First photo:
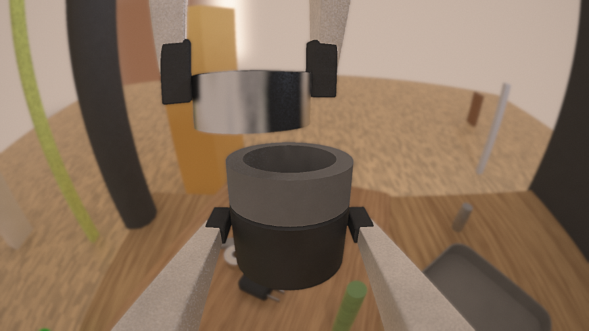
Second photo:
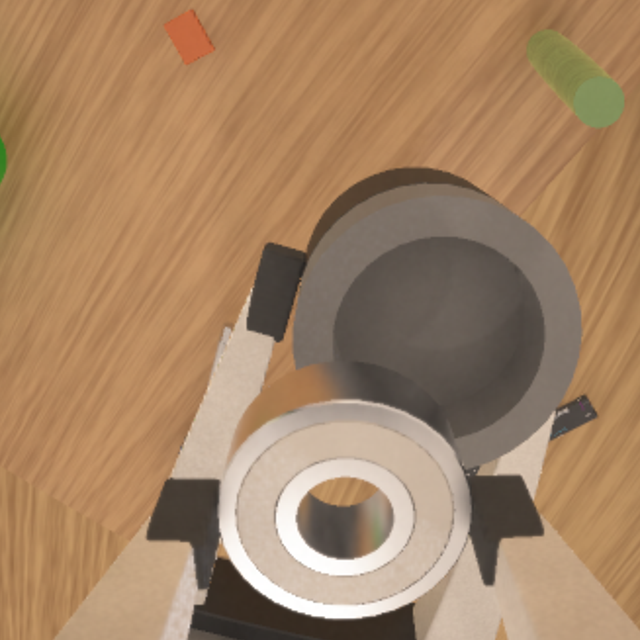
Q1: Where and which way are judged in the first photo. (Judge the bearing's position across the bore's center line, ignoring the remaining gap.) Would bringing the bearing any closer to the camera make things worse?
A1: Yes

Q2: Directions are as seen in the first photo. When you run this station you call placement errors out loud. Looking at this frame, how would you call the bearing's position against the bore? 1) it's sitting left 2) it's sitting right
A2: 1

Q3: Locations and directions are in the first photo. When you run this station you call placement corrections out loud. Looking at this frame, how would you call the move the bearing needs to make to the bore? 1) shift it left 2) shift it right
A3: 2
